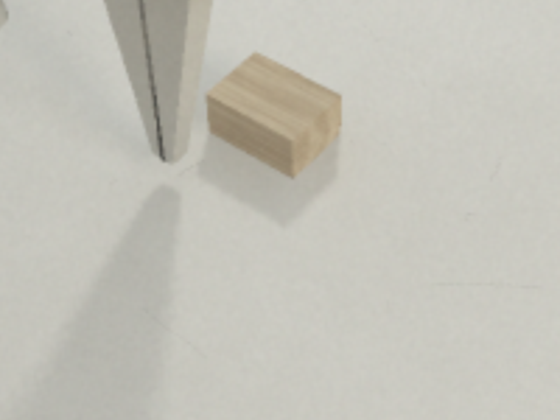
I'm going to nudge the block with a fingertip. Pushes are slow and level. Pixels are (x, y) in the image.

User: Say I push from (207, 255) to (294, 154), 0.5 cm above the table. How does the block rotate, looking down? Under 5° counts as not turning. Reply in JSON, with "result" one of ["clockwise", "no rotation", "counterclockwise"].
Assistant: {"result": "counterclockwise"}
